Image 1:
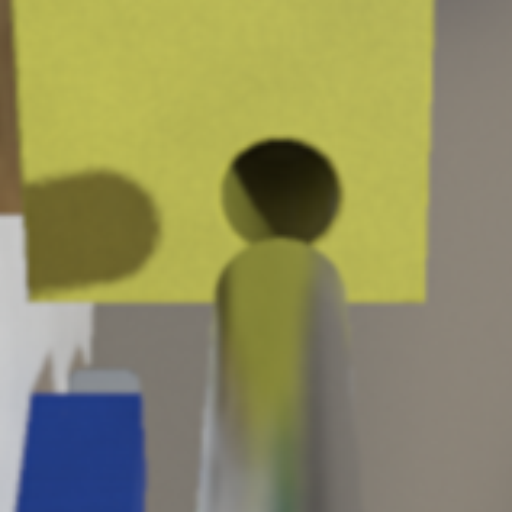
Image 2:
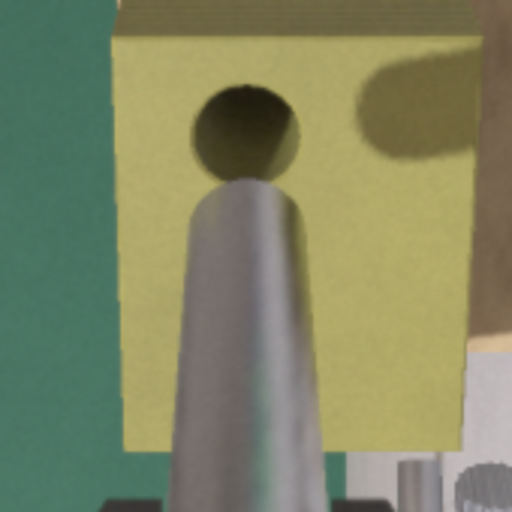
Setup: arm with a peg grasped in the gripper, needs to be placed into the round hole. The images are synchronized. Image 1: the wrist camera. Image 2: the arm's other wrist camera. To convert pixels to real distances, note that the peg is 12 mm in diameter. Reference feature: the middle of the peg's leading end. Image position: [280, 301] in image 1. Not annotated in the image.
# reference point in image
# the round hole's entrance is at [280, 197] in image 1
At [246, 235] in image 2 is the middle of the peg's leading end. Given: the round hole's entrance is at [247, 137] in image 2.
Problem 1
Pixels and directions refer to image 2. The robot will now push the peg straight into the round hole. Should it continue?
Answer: Yes. It's lined up and straight, so guide it straight in.
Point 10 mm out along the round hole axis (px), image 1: [280, 229]
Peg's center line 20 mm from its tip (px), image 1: [280, 390]
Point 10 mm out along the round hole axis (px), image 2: [246, 167]
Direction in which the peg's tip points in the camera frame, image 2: [0.00, -0.43, 0.90]
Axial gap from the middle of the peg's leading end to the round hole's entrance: 30.0 mm
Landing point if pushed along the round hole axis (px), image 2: [247, 138]
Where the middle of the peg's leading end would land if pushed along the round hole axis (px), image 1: [279, 196]
